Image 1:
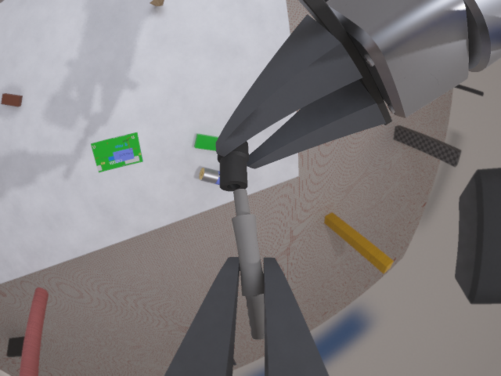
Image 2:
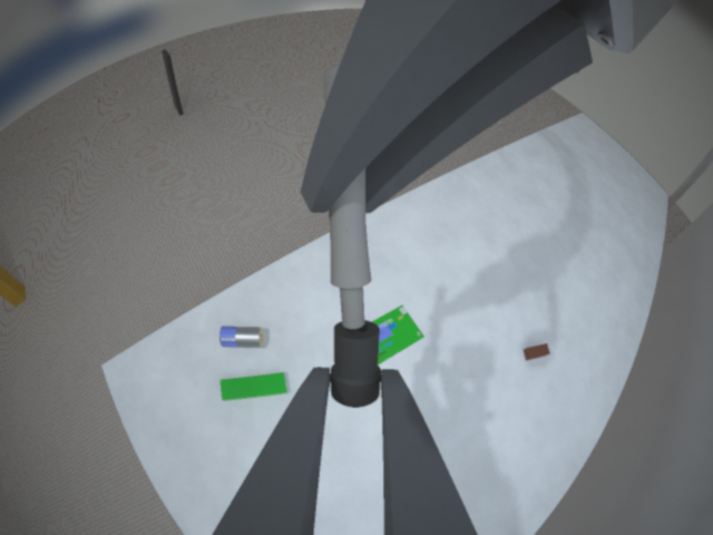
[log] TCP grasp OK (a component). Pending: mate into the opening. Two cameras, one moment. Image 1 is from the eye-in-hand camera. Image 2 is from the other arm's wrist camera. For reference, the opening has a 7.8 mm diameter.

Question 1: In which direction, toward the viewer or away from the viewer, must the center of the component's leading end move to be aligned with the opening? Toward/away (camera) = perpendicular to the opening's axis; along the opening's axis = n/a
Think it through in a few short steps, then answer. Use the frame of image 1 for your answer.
Image 1: tip at (240, 191), opening at (233, 186)
Image 2: tip at (353, 323), opening at (356, 328)
Let g be the gap along the axis, d the offset away from image 1's camera, and s the offset to the right in image 1
s ≈ 3.5 mm
In image 1 it looks 2.7 mm out along the axis: 0.93 g + 0.38 d - 0.01 s = 2.7
In image 2 it looks -1.1 mm across the axis (right is positive): -0.66 d - 0.75 s = -1.1
Solving: g = 3.9 mm, d = -2.3 mm
Answer: Away
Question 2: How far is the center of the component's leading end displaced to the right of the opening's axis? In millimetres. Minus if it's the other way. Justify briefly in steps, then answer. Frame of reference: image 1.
Tip at (240, 191), opening at (233, 186)
Gap along the axis ≈ 3.8 mm
Pushed straight in, it lands at (239, 184)
Its miss has a component of 6.1 px to the right
Scale that way ≈ 1.77 px/mm
Offset = 6.1 / 1.77 = 3.4 mm
Answer: 3.4
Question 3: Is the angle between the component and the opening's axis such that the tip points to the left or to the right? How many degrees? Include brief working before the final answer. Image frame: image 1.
Tip at (240, 191)
50 mm back along its center line: (253, 283)
If it were straight, that would be at (243, 284)
The difference has a component of 9.2 px to the right
At about 1.99 px/mm, that's 9.2 / 1.99 = 4.6 mm
Its back end leans asin(4.6 / 50) = 5° that way, so its tip points to the left
Answer: 5° left
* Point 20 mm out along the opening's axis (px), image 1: (234, 220)
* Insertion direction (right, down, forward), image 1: [-0.05, -0.93, 0.37]
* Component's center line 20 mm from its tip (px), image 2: (350, 266)
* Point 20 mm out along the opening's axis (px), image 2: (357, 273)
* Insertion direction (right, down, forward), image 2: [-0.02, 0.97, 0.26]
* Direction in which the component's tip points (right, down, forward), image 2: [0.05, 0.95, 0.32]
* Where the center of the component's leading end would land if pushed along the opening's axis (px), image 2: (353, 333)
